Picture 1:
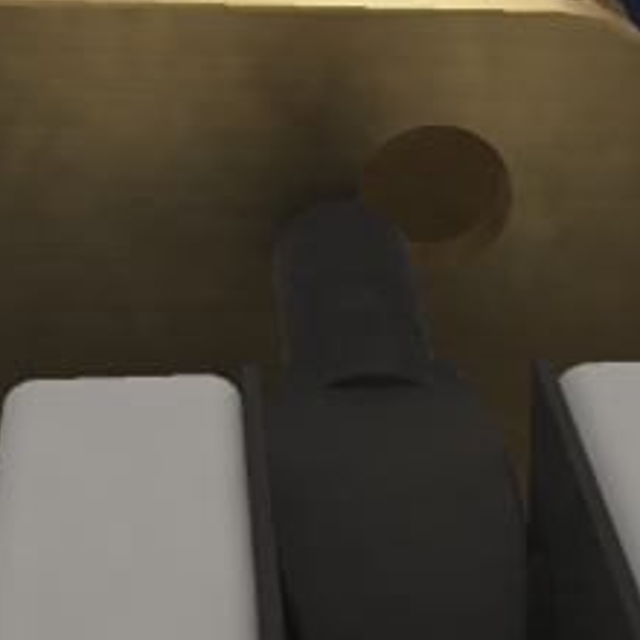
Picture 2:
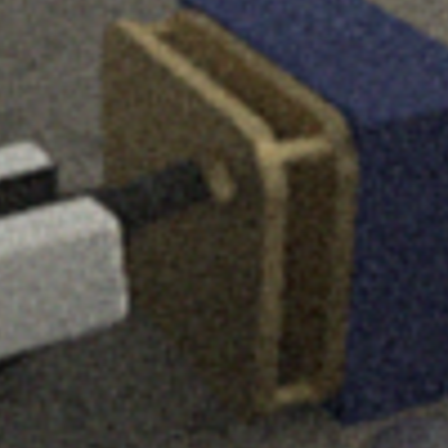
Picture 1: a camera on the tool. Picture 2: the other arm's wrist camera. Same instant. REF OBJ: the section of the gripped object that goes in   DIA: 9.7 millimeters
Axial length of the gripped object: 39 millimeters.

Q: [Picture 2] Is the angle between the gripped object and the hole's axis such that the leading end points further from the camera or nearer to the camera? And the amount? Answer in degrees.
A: 4 degrees nearer
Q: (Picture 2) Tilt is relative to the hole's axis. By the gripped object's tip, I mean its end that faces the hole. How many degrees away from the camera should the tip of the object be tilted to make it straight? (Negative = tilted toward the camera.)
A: 4°
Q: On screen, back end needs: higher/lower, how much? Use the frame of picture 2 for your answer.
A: Higher, 10°
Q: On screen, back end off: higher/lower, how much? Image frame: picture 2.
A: Lower, 10°
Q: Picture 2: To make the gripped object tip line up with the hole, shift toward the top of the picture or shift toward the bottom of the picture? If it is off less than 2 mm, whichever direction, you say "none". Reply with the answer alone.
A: none
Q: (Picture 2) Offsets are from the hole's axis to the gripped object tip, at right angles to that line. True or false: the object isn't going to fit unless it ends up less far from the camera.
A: True
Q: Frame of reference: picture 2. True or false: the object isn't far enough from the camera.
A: False
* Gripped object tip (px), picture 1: x=340, y=255
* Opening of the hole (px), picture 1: x=435, y=197
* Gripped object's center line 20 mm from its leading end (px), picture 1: x=373, y=451
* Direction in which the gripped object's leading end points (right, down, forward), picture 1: [0.02, -0.44, 0.90]
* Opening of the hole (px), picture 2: x=219, y=174
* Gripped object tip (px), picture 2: x=197, y=180
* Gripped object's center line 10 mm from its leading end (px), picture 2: x=152, y=198
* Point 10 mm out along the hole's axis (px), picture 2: x=173, y=184
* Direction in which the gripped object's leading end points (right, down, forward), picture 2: [0.87, -0.36, 0.34]
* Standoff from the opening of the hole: 1.6 mm
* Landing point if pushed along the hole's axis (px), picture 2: x=204, y=178
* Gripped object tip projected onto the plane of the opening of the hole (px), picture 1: x=338, y=245
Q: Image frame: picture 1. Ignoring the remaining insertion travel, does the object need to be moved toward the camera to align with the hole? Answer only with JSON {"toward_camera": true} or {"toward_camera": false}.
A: {"toward_camera": true}
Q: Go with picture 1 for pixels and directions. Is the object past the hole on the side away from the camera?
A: Yes
